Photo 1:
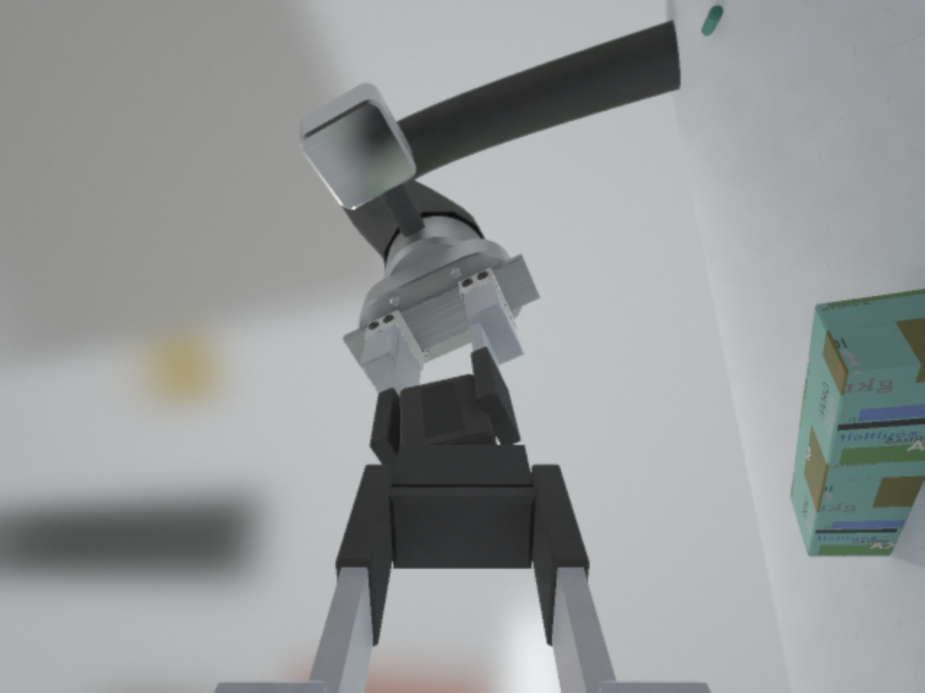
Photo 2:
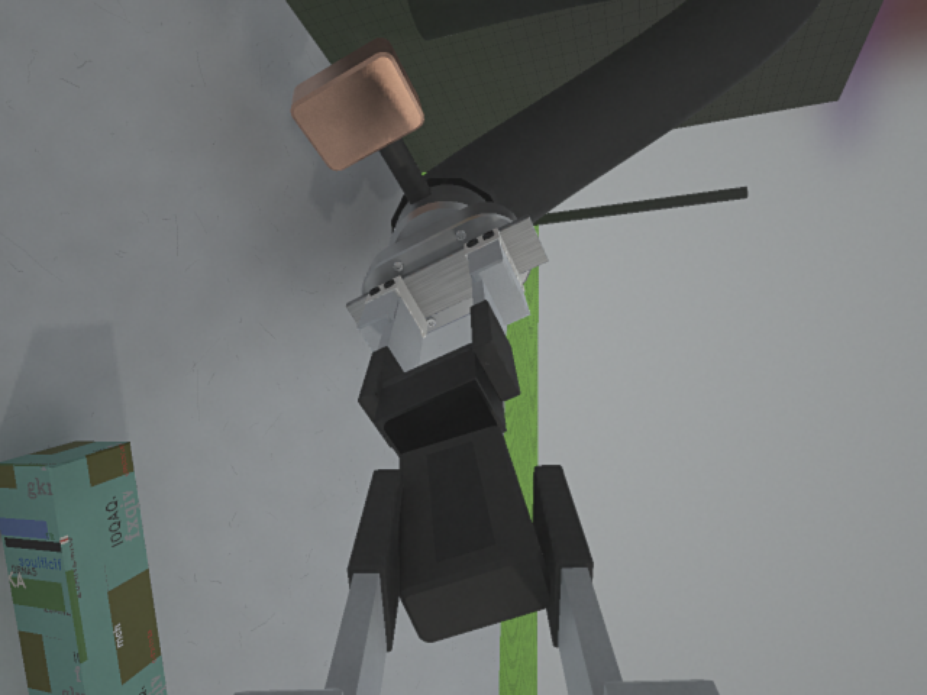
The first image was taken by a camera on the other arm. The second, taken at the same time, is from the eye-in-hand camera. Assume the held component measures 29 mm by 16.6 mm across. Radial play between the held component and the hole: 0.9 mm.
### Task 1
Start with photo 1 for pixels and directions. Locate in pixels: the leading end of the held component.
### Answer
(452, 465)
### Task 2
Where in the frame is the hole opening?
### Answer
(462, 477)
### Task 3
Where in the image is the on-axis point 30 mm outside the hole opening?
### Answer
(462, 424)
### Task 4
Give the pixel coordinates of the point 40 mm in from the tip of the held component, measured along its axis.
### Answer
(442, 406)
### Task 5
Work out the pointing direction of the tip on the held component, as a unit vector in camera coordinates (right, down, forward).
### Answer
[0.11, 0.34, -0.93]
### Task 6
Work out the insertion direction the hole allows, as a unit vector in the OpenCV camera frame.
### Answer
[0.00, 0.35, -0.94]
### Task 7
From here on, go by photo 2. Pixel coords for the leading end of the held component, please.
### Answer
(456, 461)
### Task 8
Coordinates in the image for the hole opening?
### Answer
(440, 427)
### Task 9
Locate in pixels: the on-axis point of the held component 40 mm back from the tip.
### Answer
(476, 577)
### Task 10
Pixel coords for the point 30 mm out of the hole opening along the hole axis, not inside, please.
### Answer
(437, 500)
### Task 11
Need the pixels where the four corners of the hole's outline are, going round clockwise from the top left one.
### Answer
(379, 423), (474, 383), (501, 430), (410, 467)
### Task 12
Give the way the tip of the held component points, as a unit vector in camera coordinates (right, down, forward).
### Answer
[-0.11, -0.41, 0.90]
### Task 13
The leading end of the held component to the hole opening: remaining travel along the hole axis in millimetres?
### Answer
12.4 mm
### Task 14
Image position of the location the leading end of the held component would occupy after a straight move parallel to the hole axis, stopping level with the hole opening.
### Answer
(456, 433)
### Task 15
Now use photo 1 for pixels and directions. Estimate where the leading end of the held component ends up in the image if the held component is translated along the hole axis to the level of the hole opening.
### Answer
(451, 490)
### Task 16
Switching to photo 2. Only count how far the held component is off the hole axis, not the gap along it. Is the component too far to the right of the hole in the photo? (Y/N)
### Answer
Y
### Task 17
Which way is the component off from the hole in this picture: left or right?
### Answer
right
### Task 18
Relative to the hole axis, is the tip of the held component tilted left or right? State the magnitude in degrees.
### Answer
Left, 6°
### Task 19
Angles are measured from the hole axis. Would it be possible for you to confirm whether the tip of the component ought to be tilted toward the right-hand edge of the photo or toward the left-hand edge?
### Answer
It ought to be tilted toward the right-hand edge.
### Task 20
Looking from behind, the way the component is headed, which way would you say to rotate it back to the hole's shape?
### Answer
Counterclockwise.
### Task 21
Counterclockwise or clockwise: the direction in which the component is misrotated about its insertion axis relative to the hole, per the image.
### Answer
clockwise
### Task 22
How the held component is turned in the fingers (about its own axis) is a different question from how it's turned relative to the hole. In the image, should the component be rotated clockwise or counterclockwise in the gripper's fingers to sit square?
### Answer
clockwise
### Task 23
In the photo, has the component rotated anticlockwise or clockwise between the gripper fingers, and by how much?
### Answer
It has rotated 14° anticlockwise between the fingers.
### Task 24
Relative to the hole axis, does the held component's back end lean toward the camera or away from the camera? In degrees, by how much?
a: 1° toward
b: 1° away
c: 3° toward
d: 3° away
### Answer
c
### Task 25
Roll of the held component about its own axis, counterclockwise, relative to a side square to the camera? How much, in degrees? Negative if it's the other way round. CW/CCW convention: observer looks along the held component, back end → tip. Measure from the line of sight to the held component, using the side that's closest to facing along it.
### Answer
8
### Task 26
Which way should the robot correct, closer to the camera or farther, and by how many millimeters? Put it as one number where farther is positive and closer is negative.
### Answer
-2.3 mm
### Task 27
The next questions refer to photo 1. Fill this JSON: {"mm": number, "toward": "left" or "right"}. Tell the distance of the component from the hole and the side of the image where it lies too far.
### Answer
{"mm": 2.9, "toward": "left"}
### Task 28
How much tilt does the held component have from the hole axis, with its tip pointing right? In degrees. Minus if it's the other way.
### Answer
7
